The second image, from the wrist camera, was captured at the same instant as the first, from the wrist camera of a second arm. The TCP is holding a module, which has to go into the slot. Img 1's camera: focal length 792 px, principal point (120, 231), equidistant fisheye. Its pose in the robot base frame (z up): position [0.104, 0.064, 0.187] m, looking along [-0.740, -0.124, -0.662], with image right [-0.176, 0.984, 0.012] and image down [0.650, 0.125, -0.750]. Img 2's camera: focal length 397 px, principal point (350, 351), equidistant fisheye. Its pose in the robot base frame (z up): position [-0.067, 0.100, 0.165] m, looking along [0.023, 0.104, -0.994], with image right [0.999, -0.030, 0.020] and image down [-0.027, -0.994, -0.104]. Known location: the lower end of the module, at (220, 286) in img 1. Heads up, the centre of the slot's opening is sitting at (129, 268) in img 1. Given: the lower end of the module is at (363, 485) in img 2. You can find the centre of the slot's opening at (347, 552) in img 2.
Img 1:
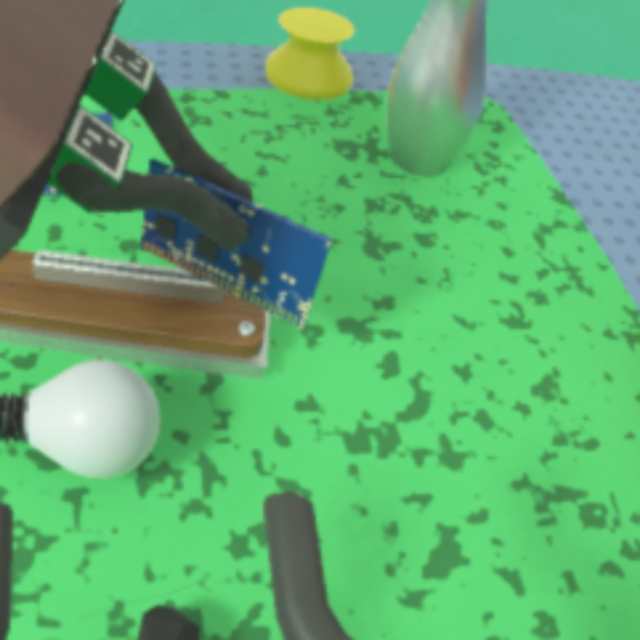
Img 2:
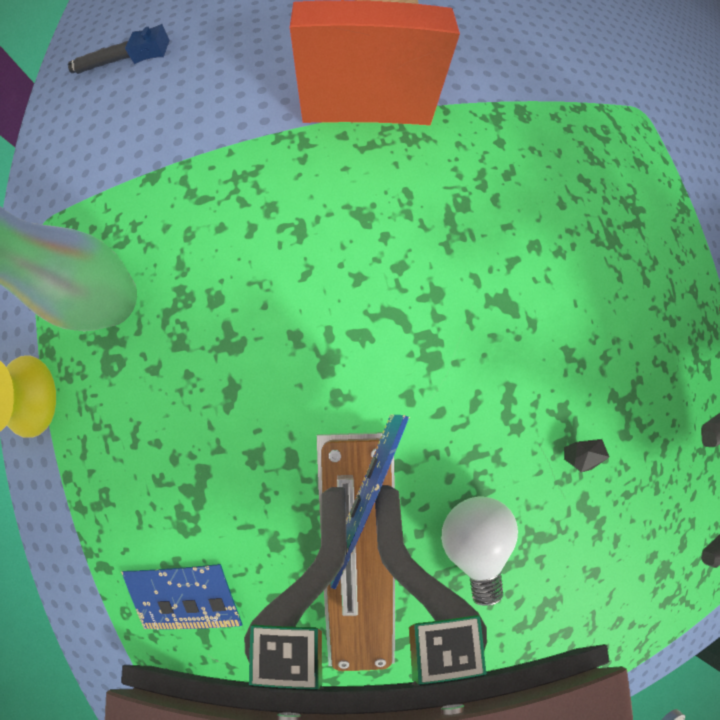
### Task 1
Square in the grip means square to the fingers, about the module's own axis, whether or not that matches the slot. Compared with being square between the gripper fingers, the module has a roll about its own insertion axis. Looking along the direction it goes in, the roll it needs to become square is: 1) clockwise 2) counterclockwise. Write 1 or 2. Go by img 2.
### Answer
2
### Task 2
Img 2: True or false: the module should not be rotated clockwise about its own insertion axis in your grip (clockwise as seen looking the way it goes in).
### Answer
True
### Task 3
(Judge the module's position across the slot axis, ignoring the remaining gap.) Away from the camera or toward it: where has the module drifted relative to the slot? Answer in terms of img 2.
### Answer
Toward it
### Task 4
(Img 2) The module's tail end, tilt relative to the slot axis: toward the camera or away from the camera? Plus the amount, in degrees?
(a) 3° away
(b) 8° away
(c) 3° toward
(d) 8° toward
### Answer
c
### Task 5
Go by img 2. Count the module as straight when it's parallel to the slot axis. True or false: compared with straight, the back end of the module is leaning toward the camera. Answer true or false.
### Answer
true
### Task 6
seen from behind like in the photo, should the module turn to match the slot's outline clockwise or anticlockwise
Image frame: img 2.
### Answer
anticlockwise
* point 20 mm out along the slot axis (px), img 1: (130, 218)
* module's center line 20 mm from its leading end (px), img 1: (230, 235)
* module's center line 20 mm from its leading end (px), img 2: (366, 496)
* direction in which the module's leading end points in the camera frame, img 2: [-0.02, 0.15, 0.99]
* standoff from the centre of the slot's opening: 4 mm
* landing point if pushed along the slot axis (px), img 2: (362, 482)
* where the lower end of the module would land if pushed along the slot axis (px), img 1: (218, 295)
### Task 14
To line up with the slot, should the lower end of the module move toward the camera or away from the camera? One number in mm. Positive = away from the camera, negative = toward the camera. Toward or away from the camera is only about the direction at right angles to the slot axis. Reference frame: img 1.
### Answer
+8
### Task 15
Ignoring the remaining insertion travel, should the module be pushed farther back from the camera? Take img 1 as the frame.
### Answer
Yes.
